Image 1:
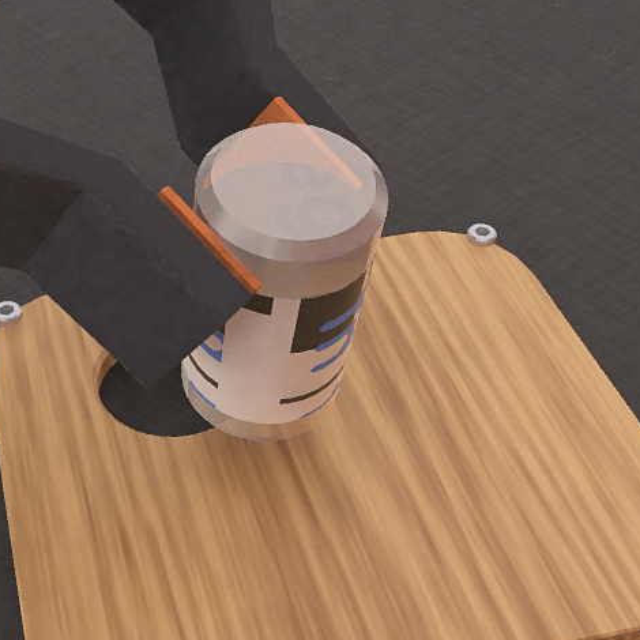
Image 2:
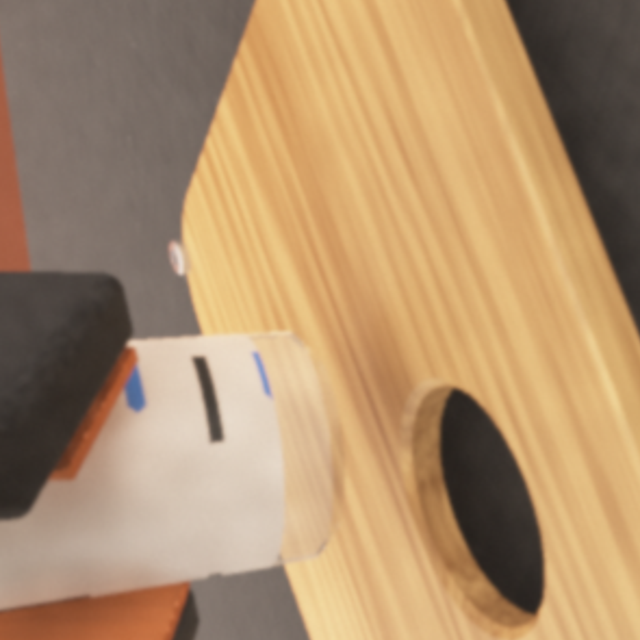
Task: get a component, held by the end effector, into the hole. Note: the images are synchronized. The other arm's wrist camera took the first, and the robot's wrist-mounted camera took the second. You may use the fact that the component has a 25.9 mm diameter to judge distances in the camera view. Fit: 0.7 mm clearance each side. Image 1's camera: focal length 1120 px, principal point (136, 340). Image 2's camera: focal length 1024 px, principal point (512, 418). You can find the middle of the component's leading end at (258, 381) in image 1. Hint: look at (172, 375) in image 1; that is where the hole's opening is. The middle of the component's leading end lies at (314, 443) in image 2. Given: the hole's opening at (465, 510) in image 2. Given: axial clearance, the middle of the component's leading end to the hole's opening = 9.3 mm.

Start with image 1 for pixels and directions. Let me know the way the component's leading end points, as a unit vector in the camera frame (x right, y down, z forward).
[-0.01, 0.60, 0.80]
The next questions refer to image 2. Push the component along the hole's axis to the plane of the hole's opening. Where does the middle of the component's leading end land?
(386, 422)
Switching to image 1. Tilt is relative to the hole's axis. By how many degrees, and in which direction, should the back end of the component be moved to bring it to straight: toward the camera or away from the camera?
9°, away from the camera
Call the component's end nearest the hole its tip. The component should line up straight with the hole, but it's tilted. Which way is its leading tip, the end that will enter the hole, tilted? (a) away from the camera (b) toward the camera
a
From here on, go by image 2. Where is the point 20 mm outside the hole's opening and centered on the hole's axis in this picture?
(292, 573)
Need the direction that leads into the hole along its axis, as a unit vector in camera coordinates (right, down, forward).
[0.83, -0.26, 0.50]
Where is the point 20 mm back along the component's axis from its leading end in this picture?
(130, 465)
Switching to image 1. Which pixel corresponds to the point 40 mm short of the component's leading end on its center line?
(286, 216)
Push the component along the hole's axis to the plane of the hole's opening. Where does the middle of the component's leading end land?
(256, 418)
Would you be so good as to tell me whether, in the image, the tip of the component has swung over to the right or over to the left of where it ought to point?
It has swung 4° over to the left.
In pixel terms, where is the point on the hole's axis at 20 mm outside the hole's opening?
(169, 292)
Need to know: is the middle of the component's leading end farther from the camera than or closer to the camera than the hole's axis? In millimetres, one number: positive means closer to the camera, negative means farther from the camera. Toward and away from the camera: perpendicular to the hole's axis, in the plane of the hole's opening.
10.2
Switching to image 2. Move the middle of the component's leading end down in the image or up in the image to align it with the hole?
down
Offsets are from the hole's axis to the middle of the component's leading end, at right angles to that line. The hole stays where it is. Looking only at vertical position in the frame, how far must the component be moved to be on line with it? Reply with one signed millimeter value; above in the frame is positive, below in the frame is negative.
-12.3 mm
